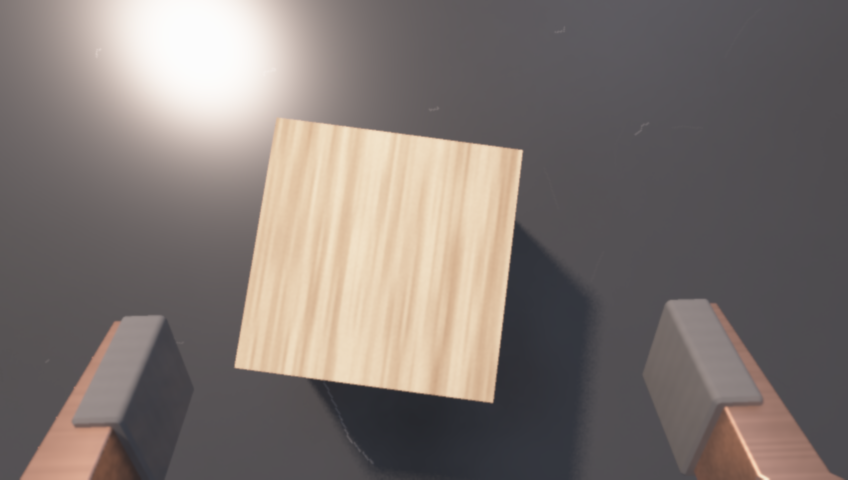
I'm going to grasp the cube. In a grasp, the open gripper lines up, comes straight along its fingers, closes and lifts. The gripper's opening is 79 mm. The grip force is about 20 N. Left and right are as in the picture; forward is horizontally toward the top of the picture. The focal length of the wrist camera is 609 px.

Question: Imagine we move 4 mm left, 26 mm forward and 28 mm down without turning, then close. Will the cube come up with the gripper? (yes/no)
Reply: no

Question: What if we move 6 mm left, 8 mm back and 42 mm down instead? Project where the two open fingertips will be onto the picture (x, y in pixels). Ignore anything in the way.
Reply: (222, 375) and (558, 364)

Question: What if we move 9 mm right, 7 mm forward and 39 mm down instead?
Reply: (286, 309) and (624, 299)

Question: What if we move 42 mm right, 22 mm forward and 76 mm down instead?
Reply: (427, 259) and (693, 251)

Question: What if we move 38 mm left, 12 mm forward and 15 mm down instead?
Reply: (16, 285) and (425, 273)

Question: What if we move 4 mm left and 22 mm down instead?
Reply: (205, 346) and (593, 334)
